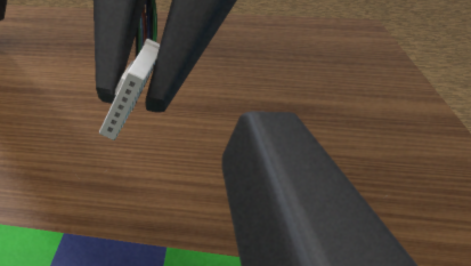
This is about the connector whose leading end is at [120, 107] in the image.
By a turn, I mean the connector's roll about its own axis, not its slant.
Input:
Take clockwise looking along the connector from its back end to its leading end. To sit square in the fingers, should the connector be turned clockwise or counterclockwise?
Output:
Clockwise
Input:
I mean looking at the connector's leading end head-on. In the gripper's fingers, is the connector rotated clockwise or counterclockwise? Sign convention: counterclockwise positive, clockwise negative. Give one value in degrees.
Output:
-16
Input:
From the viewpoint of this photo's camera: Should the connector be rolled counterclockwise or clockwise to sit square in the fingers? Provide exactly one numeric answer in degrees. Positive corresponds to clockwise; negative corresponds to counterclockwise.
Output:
-16
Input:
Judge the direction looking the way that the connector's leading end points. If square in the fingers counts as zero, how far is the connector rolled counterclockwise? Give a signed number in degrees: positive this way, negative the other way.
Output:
16
